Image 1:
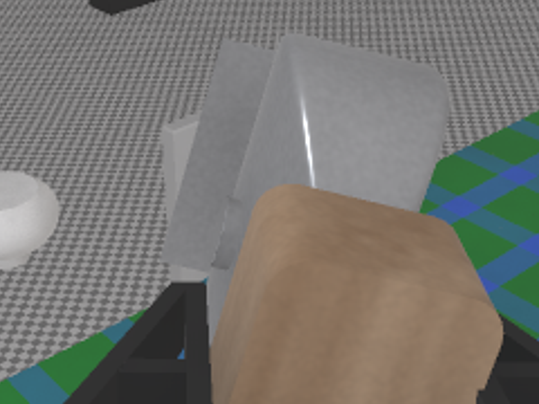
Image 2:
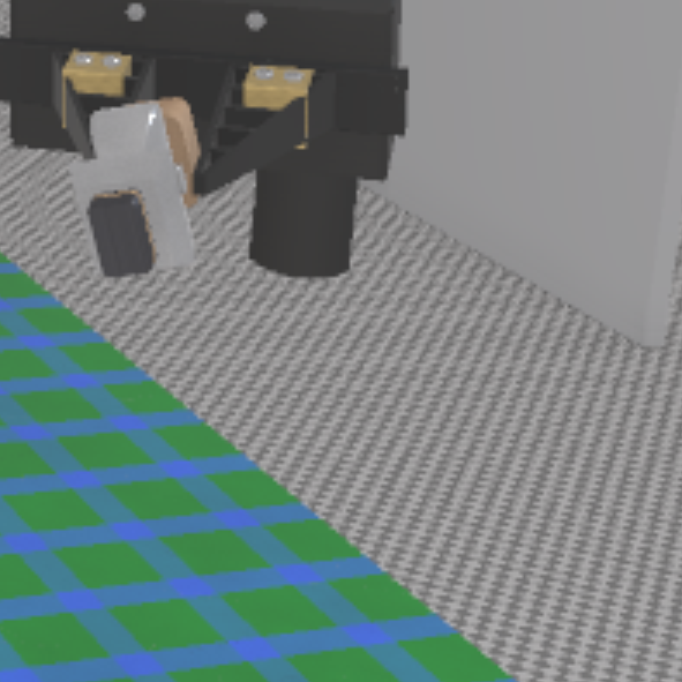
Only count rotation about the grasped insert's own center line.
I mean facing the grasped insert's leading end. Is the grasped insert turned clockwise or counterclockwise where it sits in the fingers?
Counterclockwise
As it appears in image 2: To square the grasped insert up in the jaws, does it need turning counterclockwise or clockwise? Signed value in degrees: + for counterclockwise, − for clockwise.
-14.0
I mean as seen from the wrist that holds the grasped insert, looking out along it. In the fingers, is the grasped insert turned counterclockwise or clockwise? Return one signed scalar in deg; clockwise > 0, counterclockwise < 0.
14.0
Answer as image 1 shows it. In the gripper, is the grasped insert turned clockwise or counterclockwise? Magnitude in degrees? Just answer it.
14.0° clockwise
